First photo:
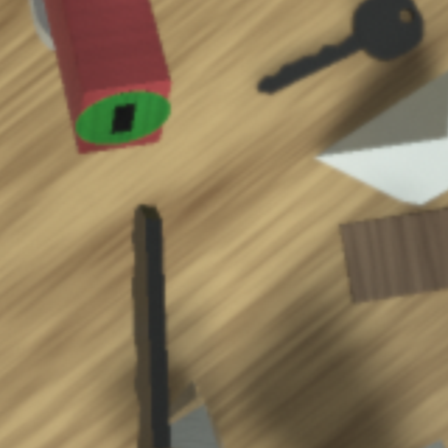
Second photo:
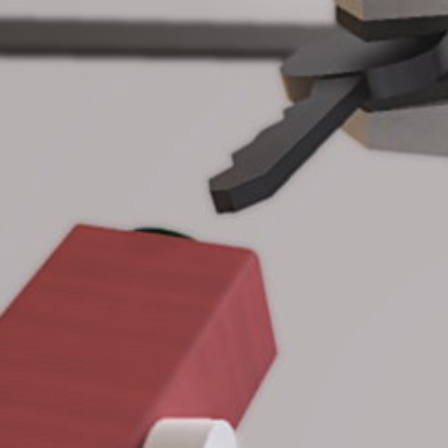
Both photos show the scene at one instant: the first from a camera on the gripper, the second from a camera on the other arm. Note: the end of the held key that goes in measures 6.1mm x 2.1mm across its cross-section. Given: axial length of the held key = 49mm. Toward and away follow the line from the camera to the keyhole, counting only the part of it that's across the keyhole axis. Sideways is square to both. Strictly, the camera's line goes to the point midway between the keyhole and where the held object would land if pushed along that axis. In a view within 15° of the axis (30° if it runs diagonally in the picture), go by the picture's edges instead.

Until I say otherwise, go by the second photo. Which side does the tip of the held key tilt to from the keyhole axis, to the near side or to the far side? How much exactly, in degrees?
8.9° to the near side

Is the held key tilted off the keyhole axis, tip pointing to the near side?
Yes

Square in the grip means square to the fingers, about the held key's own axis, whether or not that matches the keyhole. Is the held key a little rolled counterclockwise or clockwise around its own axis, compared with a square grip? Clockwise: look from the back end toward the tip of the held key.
Clockwise

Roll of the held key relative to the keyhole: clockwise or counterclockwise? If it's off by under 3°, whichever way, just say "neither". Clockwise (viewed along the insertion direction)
Clockwise

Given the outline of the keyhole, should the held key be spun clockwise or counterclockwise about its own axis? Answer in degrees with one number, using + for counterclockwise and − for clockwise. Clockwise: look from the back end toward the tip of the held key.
12.5

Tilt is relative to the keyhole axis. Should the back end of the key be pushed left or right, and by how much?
Left, 5.9°

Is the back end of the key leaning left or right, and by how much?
Right, 5.9°
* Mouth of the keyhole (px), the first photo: [123, 118]
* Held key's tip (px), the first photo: [145, 208]
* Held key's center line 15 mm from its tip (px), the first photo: [148, 323]
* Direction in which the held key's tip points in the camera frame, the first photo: [0.01, -0.90, 0.43]
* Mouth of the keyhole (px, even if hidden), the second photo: [178, 293]
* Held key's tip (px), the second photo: [222, 202]
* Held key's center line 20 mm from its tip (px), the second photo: [304, 123]
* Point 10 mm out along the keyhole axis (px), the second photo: [227, 220]
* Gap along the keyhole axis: 12 mm
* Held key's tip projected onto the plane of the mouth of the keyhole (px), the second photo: [162, 288]
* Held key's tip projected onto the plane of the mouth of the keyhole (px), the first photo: [124, 123]

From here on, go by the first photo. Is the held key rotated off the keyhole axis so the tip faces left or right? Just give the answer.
Right

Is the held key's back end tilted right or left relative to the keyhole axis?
Left
